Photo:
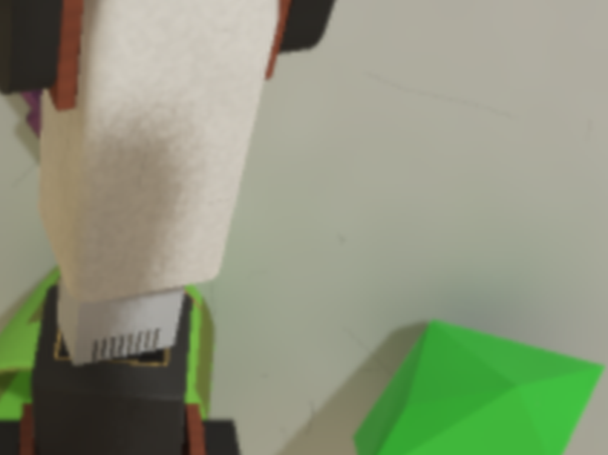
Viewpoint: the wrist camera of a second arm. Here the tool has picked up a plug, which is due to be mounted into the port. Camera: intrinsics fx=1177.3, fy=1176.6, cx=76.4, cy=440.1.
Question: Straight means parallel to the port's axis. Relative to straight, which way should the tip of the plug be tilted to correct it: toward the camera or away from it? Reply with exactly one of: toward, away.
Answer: toward

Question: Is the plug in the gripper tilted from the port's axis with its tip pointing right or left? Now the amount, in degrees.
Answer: 4° left

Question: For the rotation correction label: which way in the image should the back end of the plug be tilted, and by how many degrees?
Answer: Left, 4°

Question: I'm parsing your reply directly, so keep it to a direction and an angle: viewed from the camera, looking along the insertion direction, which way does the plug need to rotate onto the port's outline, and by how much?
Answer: clockwise 23°

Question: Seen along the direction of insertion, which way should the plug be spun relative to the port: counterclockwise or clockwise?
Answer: It should be spun clockwise.

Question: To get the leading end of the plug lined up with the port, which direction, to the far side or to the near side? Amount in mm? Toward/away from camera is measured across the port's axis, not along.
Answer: 0 mm
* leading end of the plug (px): (114, 334)
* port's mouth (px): (113, 337)
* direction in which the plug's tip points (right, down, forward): [-0.06, 0.55, 0.83]
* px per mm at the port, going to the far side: 6.5
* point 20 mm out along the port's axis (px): (115, 198)
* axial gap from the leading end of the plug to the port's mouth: 1 mm
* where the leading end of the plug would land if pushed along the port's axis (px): (114, 338)
